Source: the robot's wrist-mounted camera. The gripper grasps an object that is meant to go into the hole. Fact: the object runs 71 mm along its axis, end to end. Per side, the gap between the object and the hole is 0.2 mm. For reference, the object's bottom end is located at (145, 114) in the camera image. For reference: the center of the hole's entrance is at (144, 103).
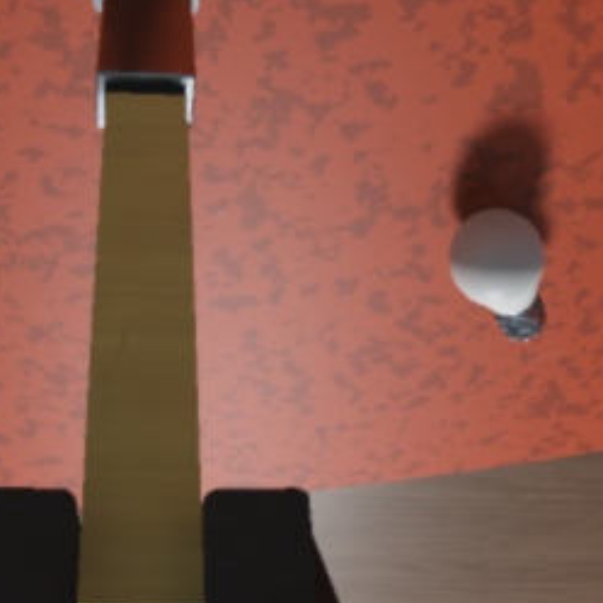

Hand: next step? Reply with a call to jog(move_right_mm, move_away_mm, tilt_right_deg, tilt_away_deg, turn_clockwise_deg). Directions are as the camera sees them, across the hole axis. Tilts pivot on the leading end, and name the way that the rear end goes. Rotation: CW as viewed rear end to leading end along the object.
jog(-0.2, -0.1, 0, 0, 0)

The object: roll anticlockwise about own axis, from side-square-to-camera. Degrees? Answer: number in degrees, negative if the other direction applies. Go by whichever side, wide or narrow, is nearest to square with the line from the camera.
-2
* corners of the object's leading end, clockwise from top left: (106, 92), (187, 95), (183, 136), (105, 133)
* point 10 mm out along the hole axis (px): (143, 150)
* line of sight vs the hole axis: 38 deg
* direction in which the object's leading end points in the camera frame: [0.00, -0.76, 0.65]
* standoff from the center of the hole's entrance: 0.0025 m
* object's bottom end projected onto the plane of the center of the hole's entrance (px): (145, 103)
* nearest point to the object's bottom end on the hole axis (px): (144, 114)
